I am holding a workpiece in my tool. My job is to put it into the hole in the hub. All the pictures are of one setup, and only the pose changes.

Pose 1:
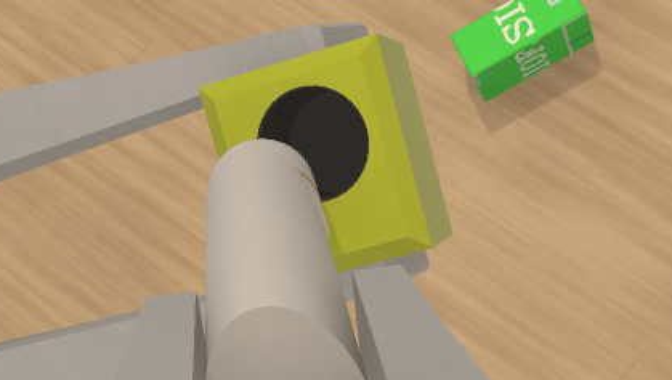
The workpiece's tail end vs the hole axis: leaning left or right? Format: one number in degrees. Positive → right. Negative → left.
+17.4
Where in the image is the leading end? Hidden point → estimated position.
x=262, y=190

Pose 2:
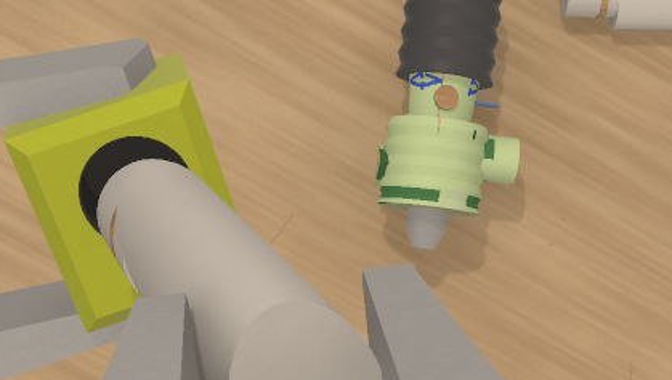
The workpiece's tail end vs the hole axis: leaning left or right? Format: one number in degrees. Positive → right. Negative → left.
+9.0
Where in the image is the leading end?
x=151, y=211

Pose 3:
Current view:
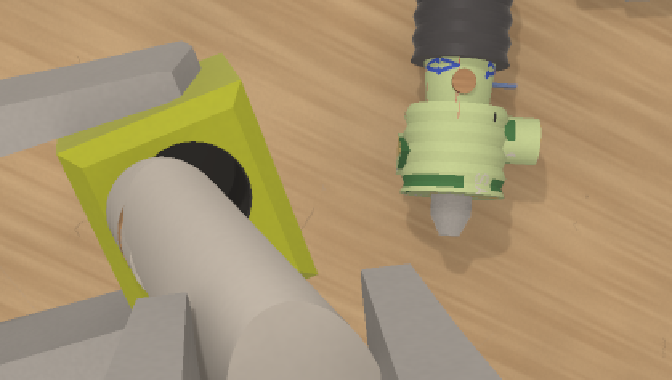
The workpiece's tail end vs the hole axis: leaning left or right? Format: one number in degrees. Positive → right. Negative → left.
+6.6
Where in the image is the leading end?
x=160, y=209

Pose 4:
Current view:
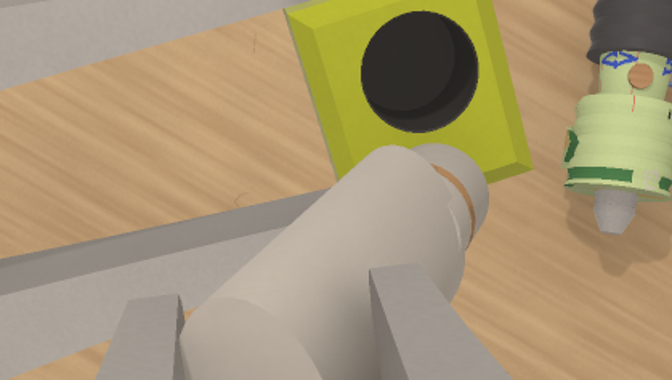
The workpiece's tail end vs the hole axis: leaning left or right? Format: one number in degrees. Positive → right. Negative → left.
-21.6
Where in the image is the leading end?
x=436, y=195
